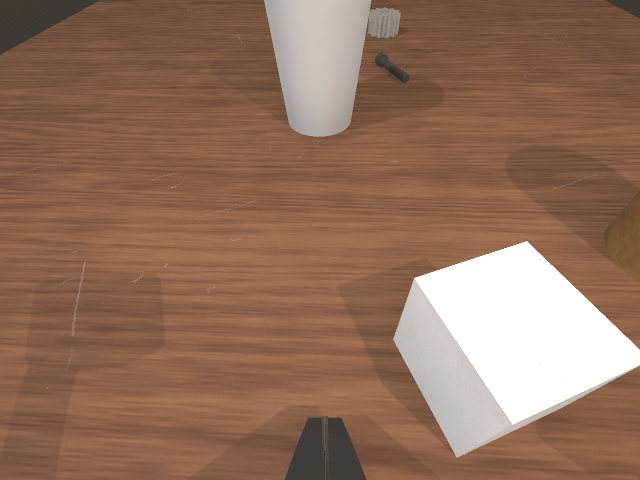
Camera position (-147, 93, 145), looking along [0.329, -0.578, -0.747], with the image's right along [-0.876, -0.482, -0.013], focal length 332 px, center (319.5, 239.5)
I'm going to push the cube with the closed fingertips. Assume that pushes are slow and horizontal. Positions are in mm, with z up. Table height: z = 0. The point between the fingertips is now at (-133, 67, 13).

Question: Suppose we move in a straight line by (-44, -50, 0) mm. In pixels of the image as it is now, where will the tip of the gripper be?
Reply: (480, 360)

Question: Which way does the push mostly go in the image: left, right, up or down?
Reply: right

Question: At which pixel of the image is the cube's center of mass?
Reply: (492, 347)

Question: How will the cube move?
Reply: It slides along with almost no turn.
